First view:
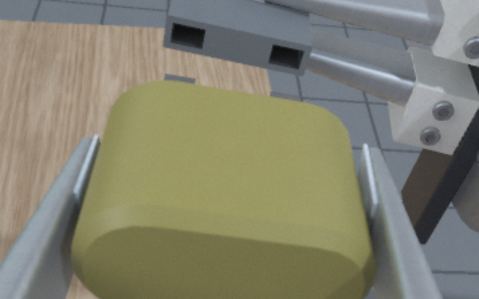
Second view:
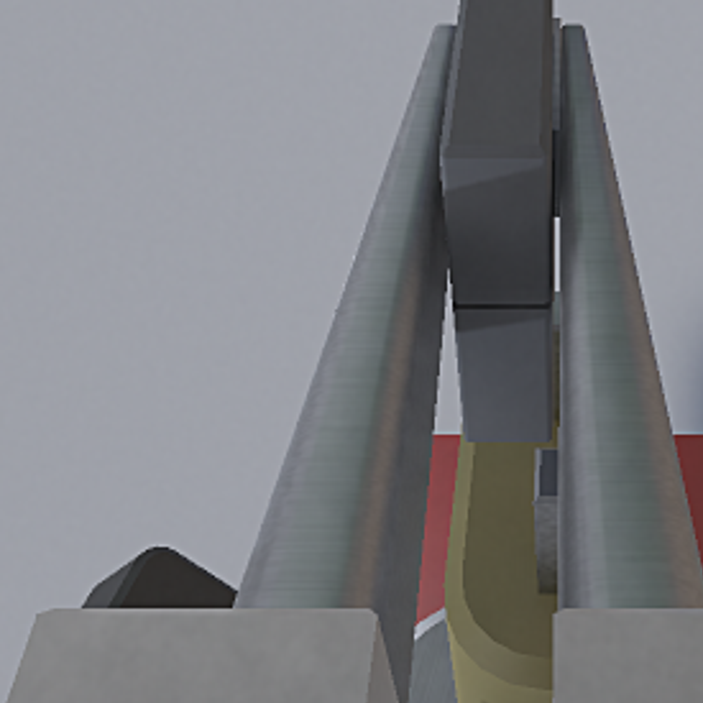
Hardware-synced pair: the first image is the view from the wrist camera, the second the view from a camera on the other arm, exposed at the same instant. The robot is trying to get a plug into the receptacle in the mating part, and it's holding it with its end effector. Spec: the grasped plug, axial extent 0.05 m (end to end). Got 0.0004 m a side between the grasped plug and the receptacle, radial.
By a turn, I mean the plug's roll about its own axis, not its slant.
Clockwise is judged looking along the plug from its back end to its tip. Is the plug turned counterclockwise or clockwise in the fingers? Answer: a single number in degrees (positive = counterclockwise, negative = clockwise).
-10.3
